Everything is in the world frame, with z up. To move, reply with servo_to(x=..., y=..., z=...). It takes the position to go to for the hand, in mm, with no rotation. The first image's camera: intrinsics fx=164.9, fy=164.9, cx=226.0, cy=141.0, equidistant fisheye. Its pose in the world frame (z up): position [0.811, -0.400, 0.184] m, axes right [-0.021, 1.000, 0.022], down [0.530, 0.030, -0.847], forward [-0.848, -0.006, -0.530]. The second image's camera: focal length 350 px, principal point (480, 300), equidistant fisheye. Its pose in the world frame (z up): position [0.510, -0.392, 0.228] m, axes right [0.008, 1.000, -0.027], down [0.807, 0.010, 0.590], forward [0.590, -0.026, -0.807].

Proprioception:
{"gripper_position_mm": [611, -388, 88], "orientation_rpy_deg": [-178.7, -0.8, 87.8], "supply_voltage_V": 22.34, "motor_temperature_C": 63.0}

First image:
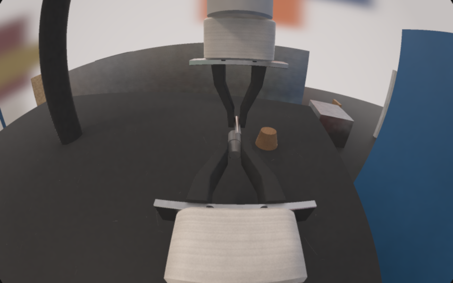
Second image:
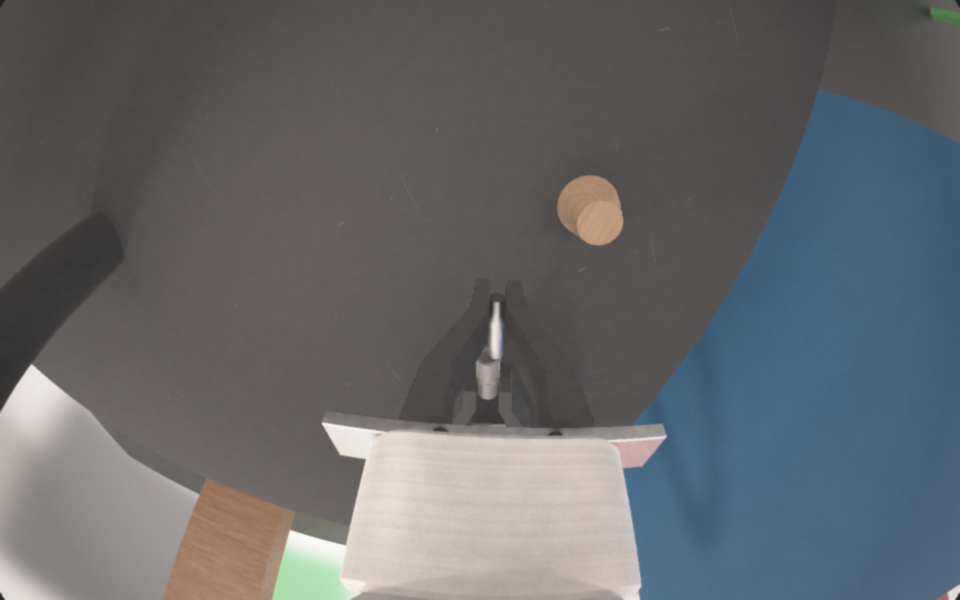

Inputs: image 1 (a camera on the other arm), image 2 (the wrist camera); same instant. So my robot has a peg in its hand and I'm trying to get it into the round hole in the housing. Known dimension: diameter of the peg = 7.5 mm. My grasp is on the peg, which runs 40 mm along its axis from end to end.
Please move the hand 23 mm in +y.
servo_to(x=611, y=-365, z=88)
